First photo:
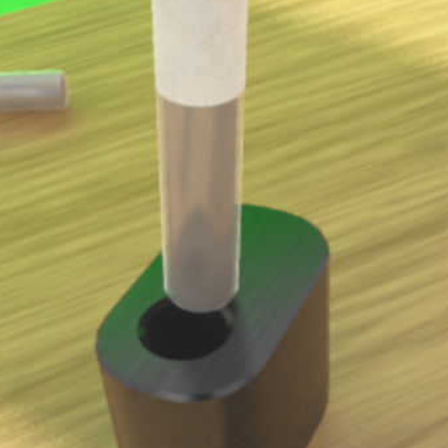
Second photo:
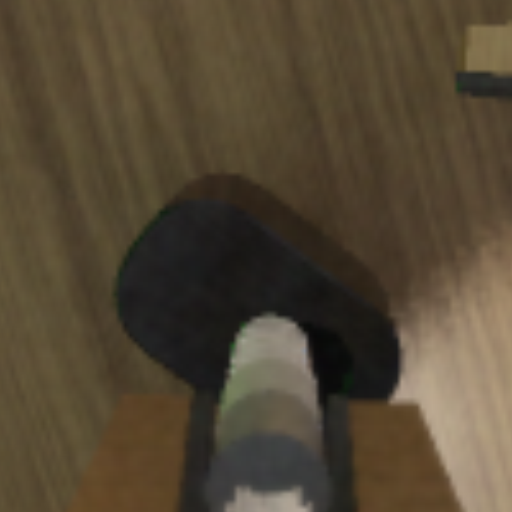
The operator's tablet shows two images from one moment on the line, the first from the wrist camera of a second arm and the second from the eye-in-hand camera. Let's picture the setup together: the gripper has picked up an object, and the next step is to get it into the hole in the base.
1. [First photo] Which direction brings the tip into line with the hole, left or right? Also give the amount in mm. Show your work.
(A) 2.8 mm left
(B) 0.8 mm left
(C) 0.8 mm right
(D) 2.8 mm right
Tip at [201, 288], hole at [185, 325]
Gap along the axis ≈ 2.0 mm
Pushed straight in, it lands at [202, 299]
Its miss has a component of 20.1 px right
Scale that way ≈ 7.12 px/mm
Offset = 20.1 / 7.12 = 2.8 mm
=> A
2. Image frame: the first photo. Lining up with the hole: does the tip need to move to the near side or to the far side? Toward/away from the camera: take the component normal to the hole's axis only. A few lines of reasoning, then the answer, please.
The first photo: tip at [201, 288], hole at [185, 325]
The second photo: tip at [271, 351], hole at [305, 370]
Let g be the gap along the axis, d the offset away from the first photo's camera, and s the offset to the right in the first photo
s ≈ 2.8 mm
In the first photo it looks 4.8 mm out along the axis: 0.72 g + 0.7 d - 0.01 s = 4.8
In the second photo it looks -4.8 mm across the axis (right is positive): -1.0 d + 0.04 s = -4.8
Solving: g = 1.9 mm, d = 4.9 mm
=> Near side
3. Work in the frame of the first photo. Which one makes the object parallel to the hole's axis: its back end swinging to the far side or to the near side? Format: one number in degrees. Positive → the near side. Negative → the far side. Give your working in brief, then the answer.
Tip at [201, 288]
30 mm back along its center line: [200, 105]
If it were straight, that would be at [179, 103]
The difference has a component of 3.2 px to the near side
At about 4.22 px/mm, that's 3.2 / 4.22 = 0.8 mm
Its back end leans asin(0.8 / 30) = 2° that way, so its tip points to the far side
=> -2
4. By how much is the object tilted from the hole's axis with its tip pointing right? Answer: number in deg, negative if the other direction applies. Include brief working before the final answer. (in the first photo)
Tip at [201, 288]
30 mm back along its center line: [200, 105]
If it were straight, that would be at [179, 103]
The difference has a component of 20.1 px right
At about 8.35 px/mm, that's 20.1 / 8.35 = 2.4 mm
Its back end leans asin(2.4 / 30) = 5° that way, so its tip points left
=> -5
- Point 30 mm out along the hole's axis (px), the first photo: [160, 141]
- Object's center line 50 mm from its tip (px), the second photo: [269, 444]
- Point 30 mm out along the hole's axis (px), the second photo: [304, 440]
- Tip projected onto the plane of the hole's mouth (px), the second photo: [271, 348]
